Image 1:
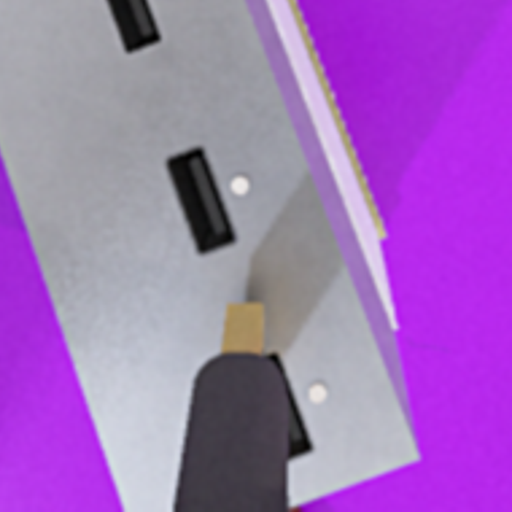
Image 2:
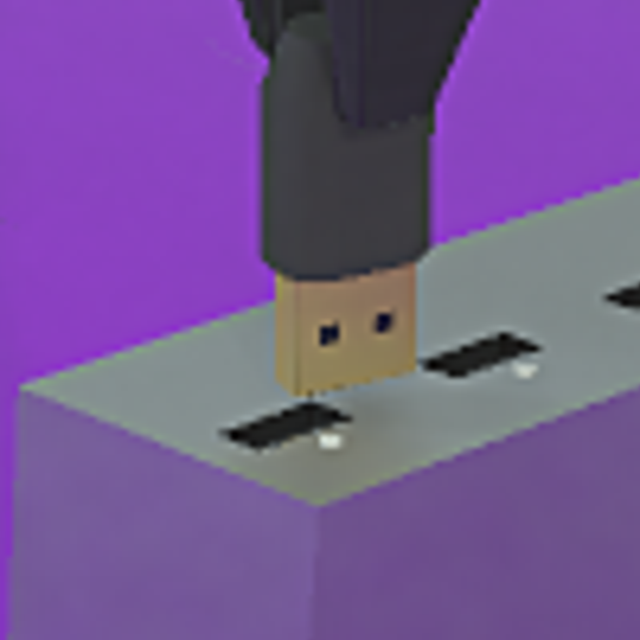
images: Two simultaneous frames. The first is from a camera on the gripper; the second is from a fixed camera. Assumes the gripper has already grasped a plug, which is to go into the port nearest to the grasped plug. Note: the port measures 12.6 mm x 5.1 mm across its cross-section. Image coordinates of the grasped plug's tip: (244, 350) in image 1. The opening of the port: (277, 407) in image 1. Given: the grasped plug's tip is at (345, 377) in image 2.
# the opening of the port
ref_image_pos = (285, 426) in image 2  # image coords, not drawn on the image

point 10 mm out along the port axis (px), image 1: (273, 459)
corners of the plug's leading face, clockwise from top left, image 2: (273, 380), (393, 354), (416, 373), (295, 400)
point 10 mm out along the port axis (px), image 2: (292, 320)
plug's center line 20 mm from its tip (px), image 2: (345, 170)
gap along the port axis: 0.22 cm
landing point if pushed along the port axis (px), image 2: (343, 400)
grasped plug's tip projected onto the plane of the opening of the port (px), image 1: (245, 341)
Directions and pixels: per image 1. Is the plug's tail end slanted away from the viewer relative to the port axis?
yes
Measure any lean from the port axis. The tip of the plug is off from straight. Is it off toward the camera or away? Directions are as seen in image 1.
toward
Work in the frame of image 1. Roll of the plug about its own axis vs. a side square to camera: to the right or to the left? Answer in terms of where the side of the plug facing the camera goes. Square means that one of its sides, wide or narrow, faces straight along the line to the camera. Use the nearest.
left
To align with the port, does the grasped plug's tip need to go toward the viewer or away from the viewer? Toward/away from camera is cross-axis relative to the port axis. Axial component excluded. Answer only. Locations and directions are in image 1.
away
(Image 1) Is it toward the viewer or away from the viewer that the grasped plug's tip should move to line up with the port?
away
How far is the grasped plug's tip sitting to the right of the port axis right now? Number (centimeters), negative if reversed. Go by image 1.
-0.48
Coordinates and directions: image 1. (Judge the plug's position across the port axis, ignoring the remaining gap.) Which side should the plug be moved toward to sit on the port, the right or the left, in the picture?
right
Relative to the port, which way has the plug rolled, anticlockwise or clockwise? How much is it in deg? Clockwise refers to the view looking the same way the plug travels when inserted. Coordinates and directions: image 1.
clockwise, 21.9°
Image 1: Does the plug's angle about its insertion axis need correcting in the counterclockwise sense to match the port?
Yes.
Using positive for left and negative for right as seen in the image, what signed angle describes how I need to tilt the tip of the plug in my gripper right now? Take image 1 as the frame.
-2.8°
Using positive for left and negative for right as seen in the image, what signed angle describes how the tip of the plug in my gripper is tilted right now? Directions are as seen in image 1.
2.8°
